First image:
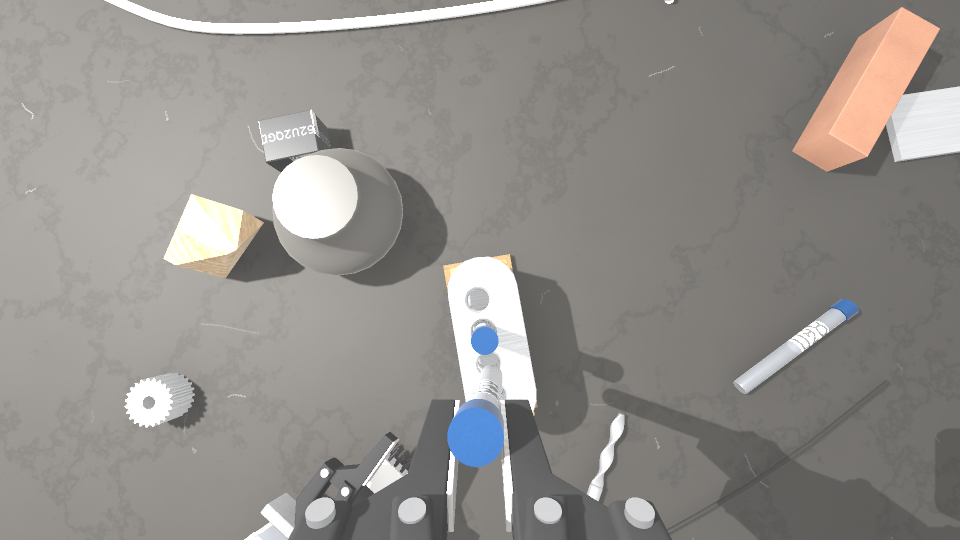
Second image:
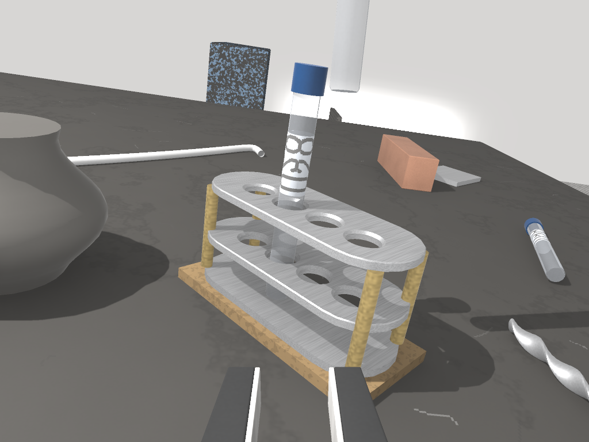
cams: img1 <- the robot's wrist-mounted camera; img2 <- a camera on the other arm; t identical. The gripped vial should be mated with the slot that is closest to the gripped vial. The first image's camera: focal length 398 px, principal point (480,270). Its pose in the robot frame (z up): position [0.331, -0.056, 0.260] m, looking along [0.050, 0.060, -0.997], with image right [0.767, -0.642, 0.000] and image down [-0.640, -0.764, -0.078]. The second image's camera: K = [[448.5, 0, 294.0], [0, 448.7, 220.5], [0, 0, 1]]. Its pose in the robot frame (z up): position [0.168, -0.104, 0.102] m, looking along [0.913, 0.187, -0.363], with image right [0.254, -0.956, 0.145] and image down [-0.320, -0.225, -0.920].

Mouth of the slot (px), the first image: (489,364)
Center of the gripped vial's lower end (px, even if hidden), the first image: (491,375)
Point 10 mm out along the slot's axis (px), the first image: (489,367)
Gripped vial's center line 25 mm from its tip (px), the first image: (488,385)
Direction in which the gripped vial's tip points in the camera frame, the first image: [0.06, 0.13, 0.99]
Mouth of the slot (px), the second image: (324,219)
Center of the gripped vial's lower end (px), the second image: (344,91)
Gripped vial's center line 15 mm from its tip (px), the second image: (349,39)
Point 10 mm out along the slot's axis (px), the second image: (329,192)
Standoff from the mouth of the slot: 43 mm
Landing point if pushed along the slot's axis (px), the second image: (321,217)
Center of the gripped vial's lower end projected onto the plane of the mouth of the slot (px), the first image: (489,360)
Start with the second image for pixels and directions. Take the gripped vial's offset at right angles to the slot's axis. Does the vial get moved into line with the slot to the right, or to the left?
right
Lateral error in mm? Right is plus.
-1 mm
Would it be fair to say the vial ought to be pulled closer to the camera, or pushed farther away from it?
pulled
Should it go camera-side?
Yes.
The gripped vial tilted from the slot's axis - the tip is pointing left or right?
Right
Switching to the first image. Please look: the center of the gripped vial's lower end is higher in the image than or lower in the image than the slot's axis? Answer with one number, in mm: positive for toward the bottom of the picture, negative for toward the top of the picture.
-2
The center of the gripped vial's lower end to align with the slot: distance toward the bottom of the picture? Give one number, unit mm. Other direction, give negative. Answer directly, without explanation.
2
